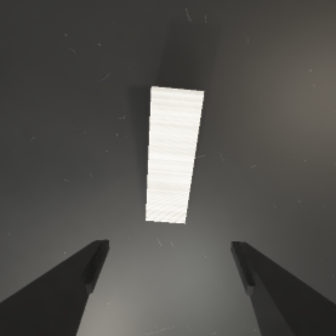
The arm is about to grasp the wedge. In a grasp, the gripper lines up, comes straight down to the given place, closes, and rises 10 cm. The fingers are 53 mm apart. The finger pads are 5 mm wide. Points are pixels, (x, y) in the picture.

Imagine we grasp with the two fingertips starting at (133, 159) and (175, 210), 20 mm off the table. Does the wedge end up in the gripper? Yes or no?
No
